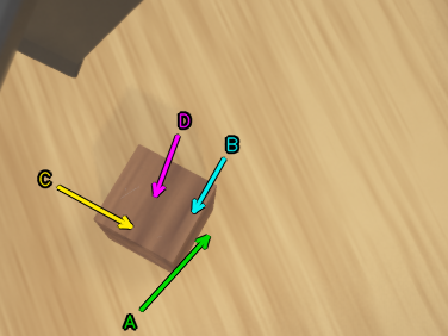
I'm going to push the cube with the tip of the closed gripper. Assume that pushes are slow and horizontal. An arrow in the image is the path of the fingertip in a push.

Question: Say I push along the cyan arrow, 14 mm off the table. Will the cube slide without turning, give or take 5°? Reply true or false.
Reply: false
